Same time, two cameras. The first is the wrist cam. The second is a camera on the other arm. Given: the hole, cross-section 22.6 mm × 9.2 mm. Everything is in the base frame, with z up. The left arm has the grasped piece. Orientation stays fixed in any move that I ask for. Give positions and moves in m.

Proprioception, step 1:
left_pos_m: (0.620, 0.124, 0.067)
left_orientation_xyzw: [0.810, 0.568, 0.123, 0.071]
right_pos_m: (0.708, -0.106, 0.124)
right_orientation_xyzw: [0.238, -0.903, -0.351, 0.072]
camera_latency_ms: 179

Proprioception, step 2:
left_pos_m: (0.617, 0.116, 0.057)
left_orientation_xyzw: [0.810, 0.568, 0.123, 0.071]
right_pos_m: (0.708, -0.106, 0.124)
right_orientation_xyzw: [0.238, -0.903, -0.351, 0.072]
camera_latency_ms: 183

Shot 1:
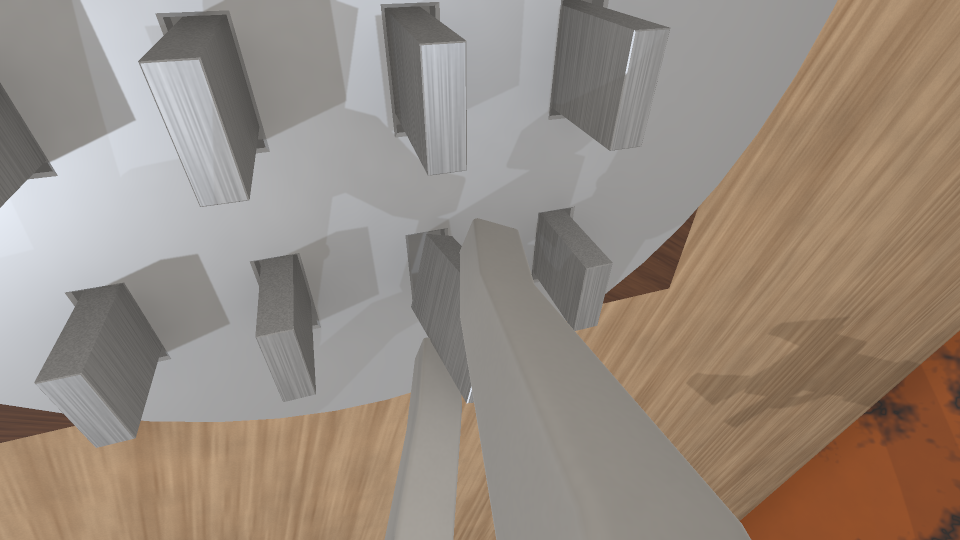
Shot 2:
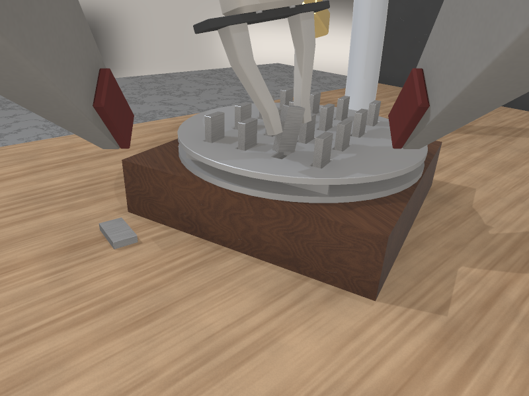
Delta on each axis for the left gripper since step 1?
(-0.003, -0.008, -0.010)
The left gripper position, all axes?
(0.617, 0.116, 0.057)
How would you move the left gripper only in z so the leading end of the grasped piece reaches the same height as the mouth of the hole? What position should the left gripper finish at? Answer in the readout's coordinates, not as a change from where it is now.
(0.617, 0.116, 0.055)
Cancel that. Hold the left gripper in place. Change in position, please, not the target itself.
(0.000, 0.000, 0.000)
